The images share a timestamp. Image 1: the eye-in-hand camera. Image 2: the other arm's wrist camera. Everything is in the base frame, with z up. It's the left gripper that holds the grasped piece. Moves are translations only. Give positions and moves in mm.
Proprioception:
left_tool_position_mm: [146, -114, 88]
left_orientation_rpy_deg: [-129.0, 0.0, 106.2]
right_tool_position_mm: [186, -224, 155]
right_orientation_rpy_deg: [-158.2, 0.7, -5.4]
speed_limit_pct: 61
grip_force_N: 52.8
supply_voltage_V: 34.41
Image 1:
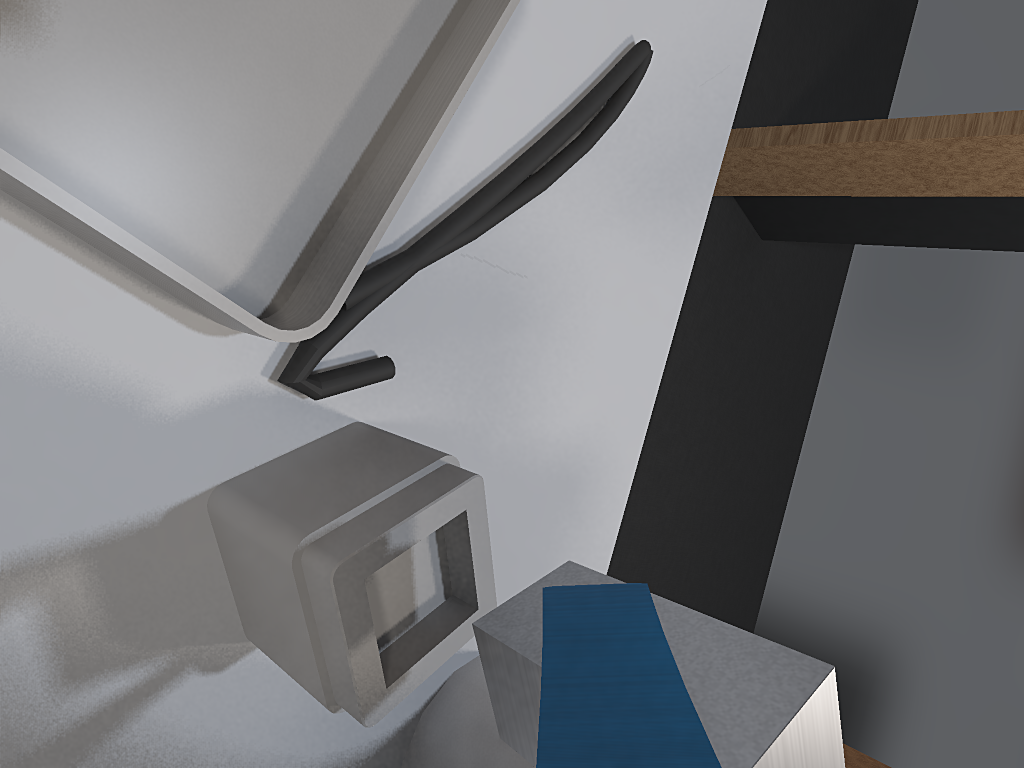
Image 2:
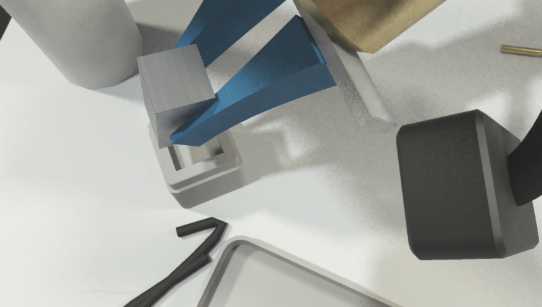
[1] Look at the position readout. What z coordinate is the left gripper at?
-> 88
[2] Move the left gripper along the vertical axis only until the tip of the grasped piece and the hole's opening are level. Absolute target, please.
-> [146, -114, 61]
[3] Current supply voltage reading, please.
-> 34.41 V
